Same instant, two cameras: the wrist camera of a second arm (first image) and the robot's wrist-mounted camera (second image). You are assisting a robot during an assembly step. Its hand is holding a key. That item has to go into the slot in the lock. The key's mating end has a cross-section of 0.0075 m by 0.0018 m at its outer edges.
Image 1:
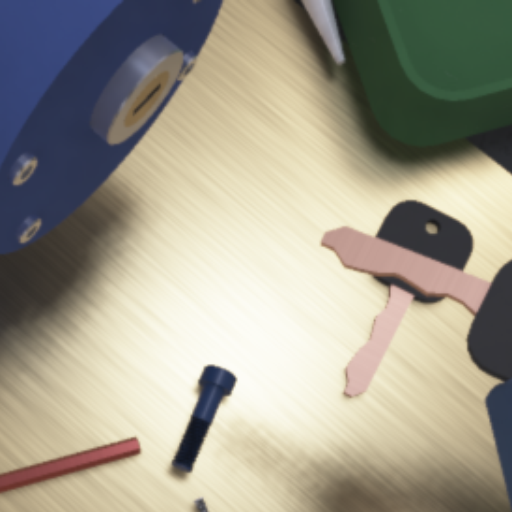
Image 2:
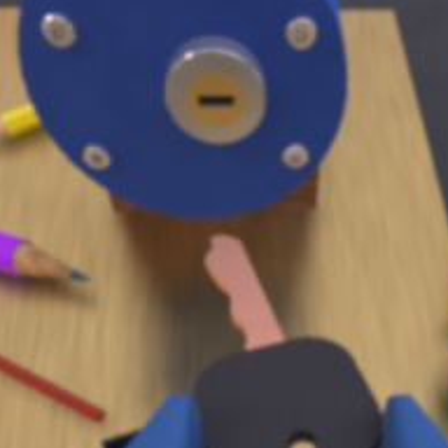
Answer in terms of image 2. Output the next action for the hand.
Swing the key's back end 13 degrees left and 13 degrees to the far side, pivoting on its tip. Twist it 3 degrees clockwise, as seen from its back end. Move the key 0.002 m to the far side. Then push it straight in.

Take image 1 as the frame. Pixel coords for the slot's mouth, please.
(146, 99)

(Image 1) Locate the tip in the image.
(322, 238)

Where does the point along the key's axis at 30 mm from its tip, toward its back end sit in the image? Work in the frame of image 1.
(471, 297)

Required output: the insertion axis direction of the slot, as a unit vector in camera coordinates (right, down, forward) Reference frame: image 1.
[-0.74, -0.66, 0.12]

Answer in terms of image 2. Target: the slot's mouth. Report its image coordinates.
(216, 100)

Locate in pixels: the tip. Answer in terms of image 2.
(217, 240)

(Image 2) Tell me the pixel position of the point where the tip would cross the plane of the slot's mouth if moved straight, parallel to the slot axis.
(217, 90)

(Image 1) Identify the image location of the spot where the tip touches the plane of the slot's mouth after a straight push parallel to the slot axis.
(148, 92)
